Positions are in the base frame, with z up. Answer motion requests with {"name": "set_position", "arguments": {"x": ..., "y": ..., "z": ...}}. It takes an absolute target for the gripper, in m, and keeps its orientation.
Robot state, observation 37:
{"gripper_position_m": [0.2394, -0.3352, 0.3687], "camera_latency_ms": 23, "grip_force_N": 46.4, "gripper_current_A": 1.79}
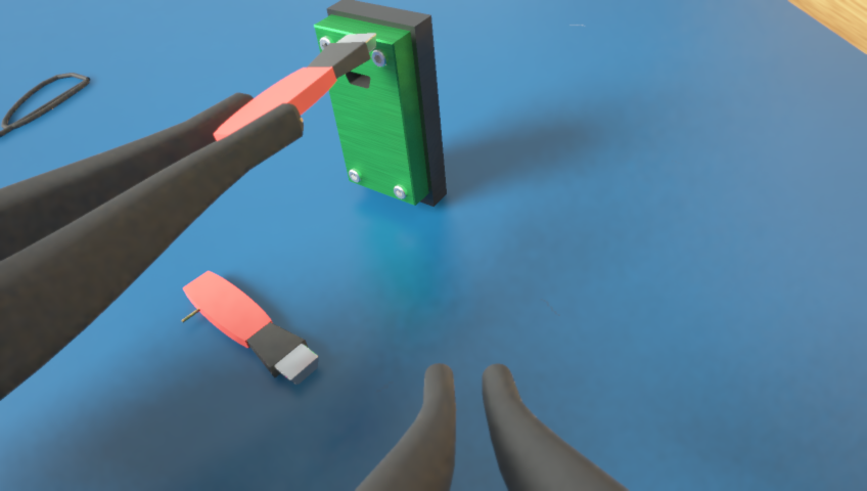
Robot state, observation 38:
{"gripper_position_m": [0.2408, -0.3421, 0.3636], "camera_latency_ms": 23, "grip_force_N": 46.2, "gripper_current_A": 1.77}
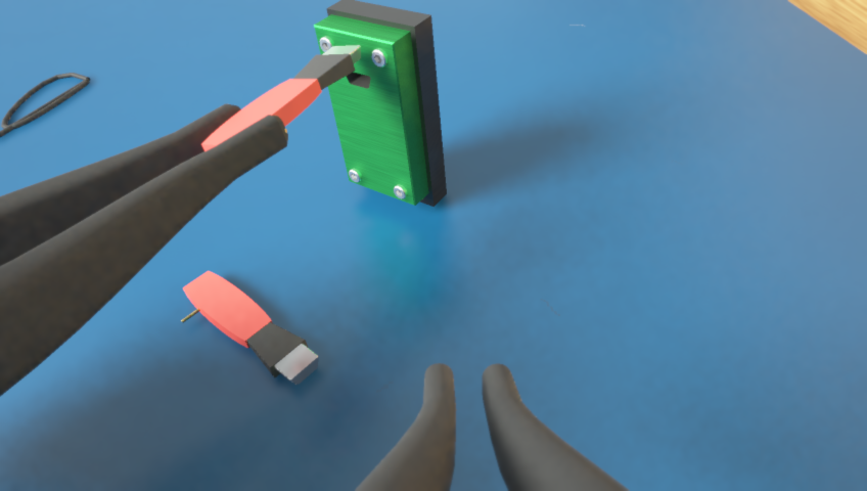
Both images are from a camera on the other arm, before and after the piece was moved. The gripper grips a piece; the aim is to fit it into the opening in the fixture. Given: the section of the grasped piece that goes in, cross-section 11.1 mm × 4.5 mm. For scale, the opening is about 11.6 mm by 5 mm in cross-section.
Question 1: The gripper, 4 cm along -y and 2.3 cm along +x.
{"name": "set_position", "arguments": {"x": 0.2638, "y": -0.3821, "z": 0.3636}}
